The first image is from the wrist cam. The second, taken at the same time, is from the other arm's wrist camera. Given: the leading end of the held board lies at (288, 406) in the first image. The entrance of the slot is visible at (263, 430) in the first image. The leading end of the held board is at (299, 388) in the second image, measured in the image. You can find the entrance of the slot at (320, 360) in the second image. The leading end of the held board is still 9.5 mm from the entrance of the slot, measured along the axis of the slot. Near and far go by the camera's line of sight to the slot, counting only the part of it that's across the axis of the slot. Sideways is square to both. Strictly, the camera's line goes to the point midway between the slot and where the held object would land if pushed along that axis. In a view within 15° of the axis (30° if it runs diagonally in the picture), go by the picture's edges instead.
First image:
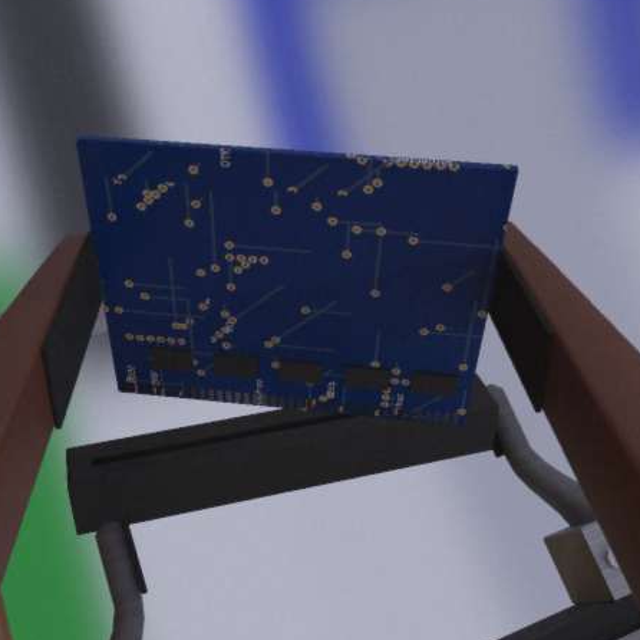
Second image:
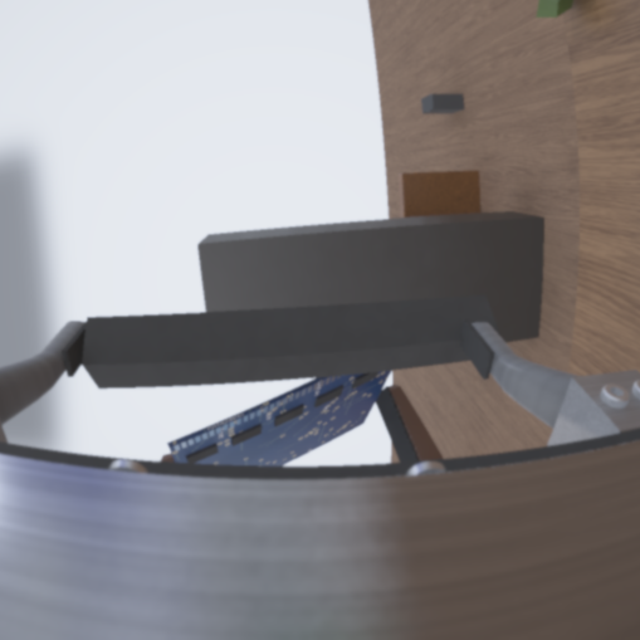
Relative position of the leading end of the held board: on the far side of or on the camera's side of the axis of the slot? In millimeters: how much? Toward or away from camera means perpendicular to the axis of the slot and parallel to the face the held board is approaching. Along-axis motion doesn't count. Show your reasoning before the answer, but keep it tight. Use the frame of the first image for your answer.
The first image: leading end at (288, 406), slot at (263, 430)
The second image: leading end at (299, 388), slot at (320, 360)
Let g be the gap along the axis, d the offset away from the first image's camera, and s the offset to the right in the first image
s ≈ 5.8 mm
In the first image it looks 5.1 mm out along the axis: 0.72 g + 0.69 d - 0.01 s = 5.1
In the second image it looks 9.4 mm out along the axis: 0.45 g - 0.67 d + 0.6 s = 9.4
Solving: g = 9.5 mm, d = -2.4 mm
=> 2.4 mm to the camera's side
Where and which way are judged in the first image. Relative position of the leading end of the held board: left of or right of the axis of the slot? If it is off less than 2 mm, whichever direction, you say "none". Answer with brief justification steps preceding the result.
Leading end at (288, 406), slot at (263, 430)
Gap along the axis ≈ 9.5 mm
Pushed straight in, it lands at (288, 437)
Its miss has a component of 25.2 px right
Scale that way ≈ 4.33 px/mm
Offset = 25.2 / 4.33 = 5.8 mm
=> right
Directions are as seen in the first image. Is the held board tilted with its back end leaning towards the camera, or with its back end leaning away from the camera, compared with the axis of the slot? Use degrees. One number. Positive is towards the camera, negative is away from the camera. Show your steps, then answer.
If it were straight, the held board would be seen about 48° from end-on
It's seen about 41° from end-on
Its back end leans 48 - 41 = 7° towards the camera, so its leading end points away from the camera
=> 7
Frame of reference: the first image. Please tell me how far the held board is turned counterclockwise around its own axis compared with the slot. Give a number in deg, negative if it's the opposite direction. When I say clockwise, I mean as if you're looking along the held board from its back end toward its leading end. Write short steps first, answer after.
Across its leading end, its midline runs from (126, 390) to (455, 422)
Matched to the slot, that would run from (121, 438) to (442, 376)
So it's rolled about 21° clockwise
=> -21
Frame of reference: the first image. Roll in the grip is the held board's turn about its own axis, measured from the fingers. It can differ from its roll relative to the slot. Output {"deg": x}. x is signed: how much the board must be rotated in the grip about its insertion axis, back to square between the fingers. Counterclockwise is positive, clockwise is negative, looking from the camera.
{"deg": 9}
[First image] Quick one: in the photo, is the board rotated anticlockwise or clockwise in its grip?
It's rotated clockwise in its grip.
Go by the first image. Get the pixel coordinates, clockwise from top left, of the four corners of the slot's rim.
(96, 458), (414, 398), (417, 404), (97, 465)
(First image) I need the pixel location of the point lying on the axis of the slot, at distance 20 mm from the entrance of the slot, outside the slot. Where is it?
(261, 363)
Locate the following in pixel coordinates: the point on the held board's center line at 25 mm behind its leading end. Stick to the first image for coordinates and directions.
(289, 324)
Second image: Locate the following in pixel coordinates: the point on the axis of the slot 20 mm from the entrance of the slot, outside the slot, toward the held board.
(309, 387)
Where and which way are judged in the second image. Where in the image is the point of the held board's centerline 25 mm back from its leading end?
(291, 423)
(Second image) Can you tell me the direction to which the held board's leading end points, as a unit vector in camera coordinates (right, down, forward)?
[0.05, -0.66, -0.75]
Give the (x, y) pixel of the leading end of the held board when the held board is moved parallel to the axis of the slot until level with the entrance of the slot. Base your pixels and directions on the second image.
(303, 375)
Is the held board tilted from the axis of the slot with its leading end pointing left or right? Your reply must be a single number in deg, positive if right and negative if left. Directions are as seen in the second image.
-4
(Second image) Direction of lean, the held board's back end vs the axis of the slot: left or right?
right
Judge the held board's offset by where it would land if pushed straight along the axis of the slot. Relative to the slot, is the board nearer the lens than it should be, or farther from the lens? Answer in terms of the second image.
Nearer
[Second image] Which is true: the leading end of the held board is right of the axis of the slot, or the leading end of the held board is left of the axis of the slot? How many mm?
2.8 mm left
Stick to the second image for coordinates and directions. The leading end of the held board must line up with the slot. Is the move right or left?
right
